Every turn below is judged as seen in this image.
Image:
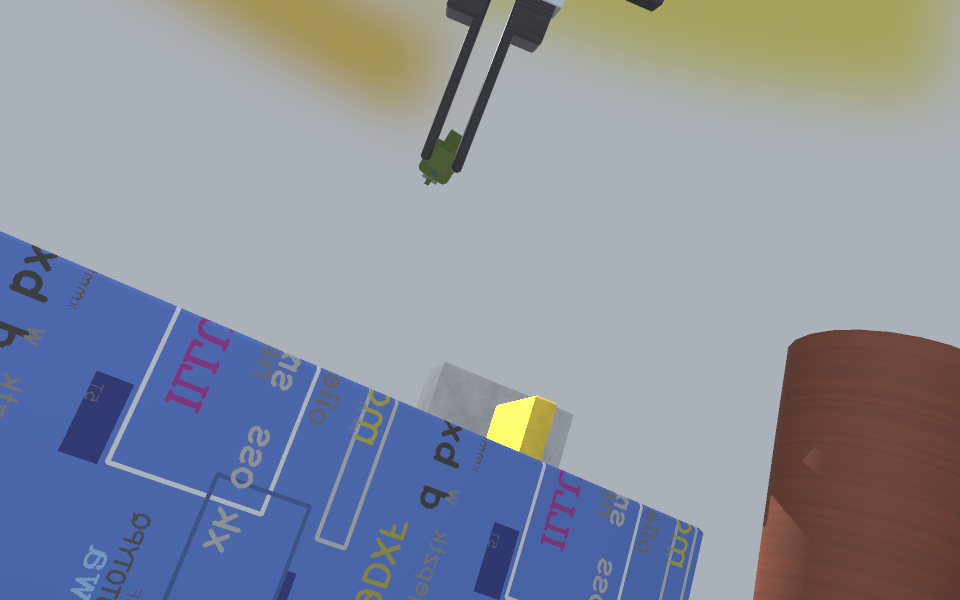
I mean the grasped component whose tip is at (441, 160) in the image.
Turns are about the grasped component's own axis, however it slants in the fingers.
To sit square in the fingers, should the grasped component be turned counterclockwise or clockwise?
counterclockwise
